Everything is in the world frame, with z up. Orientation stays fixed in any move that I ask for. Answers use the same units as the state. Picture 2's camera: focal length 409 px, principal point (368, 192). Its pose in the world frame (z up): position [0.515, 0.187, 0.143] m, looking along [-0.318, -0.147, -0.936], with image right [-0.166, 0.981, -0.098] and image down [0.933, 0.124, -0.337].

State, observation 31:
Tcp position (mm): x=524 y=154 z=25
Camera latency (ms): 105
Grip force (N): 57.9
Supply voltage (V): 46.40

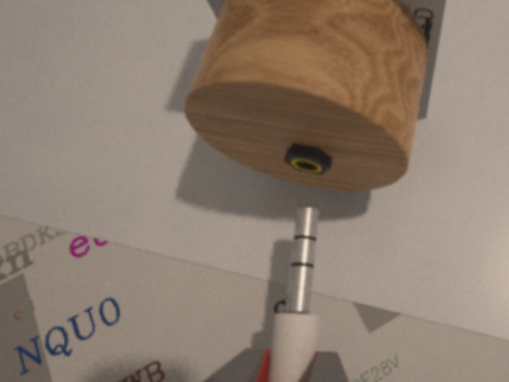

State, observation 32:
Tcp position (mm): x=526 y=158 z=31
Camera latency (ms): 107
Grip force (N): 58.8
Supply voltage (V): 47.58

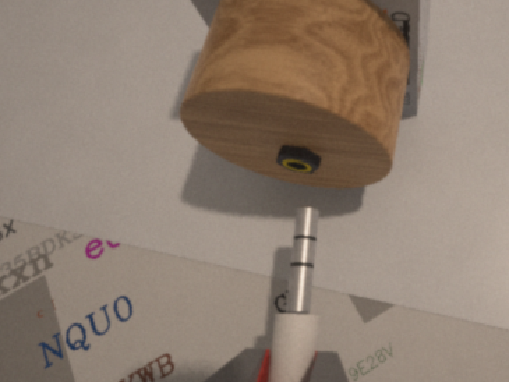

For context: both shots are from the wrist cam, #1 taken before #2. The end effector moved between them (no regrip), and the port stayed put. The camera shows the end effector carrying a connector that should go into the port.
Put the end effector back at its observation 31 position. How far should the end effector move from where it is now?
x=-2 y=-4 z=-6
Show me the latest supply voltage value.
47.58 V
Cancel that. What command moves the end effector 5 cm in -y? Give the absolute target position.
x=526 y=108 z=31
